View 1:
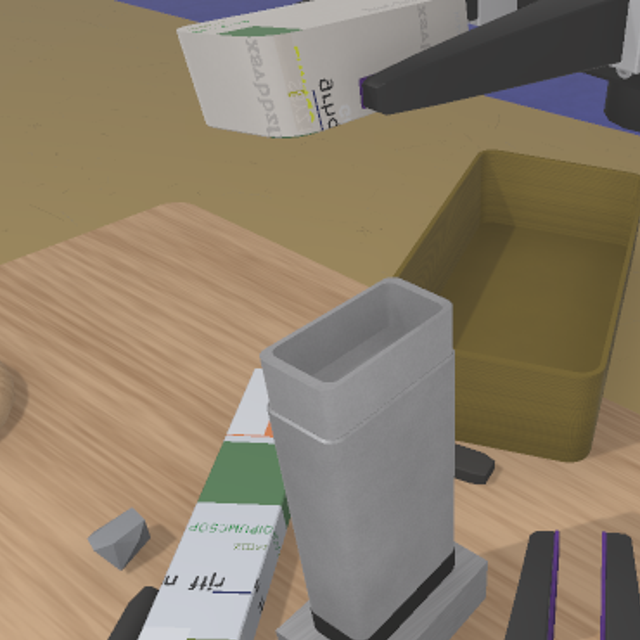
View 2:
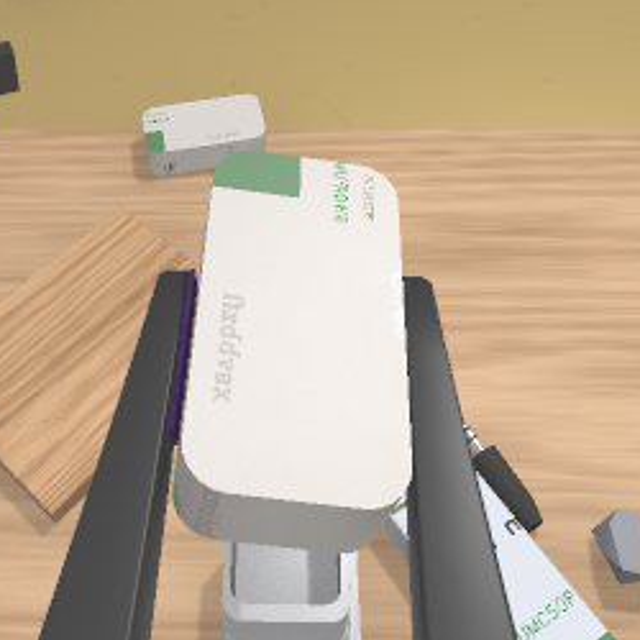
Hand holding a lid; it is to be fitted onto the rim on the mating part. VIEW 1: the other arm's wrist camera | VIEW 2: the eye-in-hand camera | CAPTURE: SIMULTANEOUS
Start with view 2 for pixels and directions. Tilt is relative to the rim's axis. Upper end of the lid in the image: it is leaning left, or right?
right
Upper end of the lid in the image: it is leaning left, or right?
right
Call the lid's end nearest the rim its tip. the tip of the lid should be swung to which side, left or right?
right
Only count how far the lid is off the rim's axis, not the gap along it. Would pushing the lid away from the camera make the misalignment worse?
No
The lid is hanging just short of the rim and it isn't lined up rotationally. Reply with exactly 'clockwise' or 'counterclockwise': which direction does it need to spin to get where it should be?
counterclockwise
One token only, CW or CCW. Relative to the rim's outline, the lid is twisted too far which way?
CW
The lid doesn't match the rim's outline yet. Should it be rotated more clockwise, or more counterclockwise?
It should be rotated more counterclockwise.
